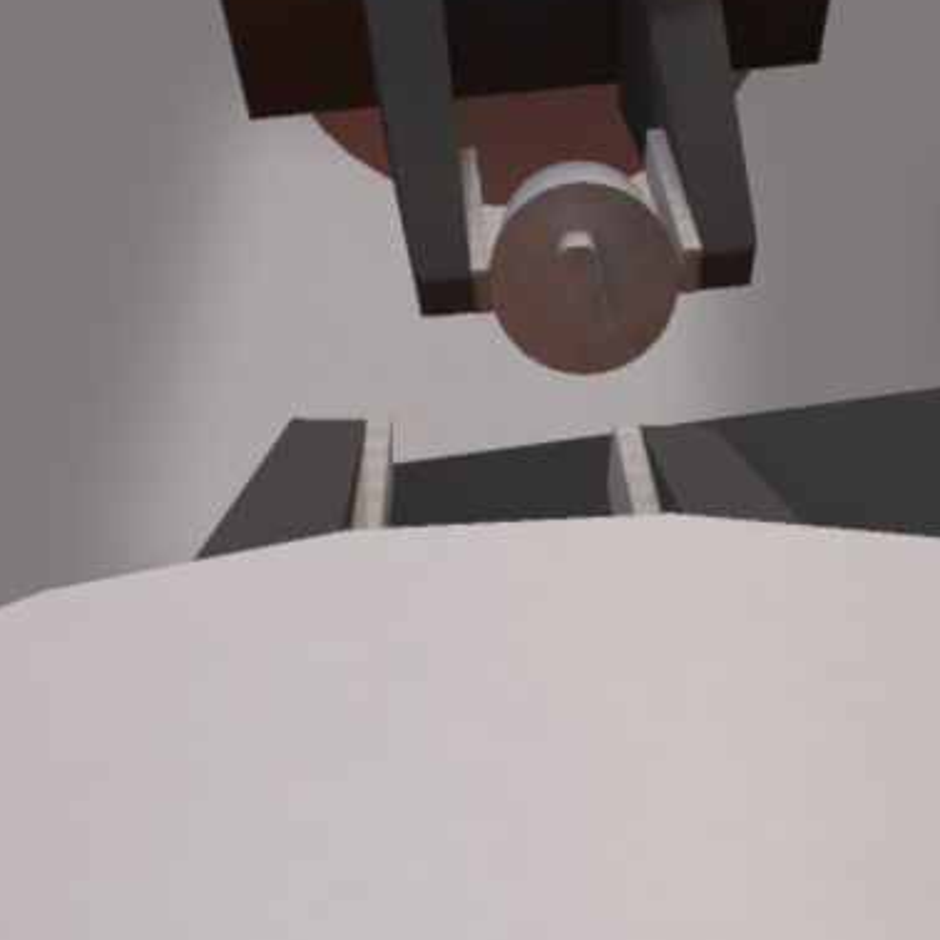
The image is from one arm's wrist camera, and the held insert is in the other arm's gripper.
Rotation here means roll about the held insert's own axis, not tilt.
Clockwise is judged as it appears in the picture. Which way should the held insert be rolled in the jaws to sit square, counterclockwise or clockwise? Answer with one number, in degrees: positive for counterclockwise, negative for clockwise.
-7
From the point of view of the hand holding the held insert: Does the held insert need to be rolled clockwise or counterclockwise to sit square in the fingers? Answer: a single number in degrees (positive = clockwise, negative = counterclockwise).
-7
